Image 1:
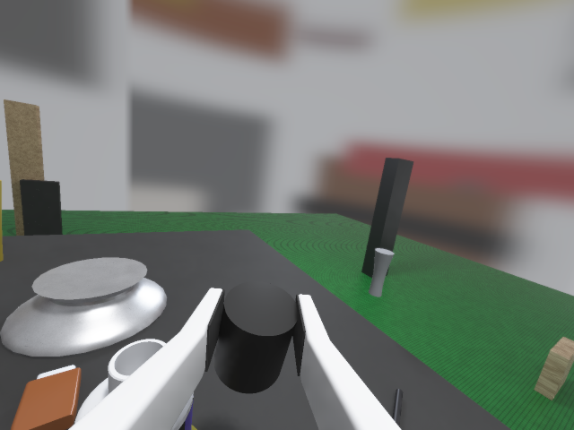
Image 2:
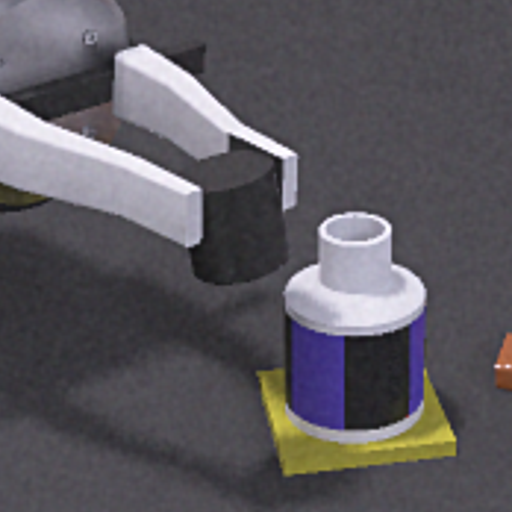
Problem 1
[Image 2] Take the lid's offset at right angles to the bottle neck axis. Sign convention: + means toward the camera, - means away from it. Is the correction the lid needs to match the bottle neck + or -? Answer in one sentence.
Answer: The correction is -.

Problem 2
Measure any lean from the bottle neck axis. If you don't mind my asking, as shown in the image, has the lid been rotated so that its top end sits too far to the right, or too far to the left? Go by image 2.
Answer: Its top end sits 10° too far to the left.

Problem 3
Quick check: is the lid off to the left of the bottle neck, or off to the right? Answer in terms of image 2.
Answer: It's off to the left.

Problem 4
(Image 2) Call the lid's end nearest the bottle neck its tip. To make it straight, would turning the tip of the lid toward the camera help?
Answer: No

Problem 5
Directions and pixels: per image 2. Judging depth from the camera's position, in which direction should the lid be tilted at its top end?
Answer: Toward the camera's position

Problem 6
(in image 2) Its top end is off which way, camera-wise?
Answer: Away from the camera.
